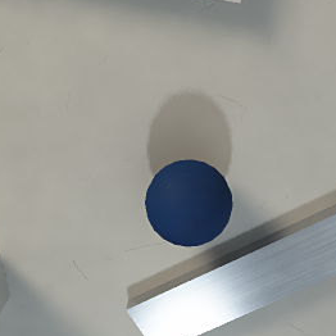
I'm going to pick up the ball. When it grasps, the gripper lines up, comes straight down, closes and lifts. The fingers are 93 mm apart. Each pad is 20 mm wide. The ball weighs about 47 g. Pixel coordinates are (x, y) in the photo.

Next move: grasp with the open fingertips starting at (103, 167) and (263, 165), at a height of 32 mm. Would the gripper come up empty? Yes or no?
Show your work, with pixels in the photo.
Way in: clear.
The fingers overlap it by 16 mm from their tips.
They meet a corner or a slope.
That's too steep for friction to hold.
Answer: Yes
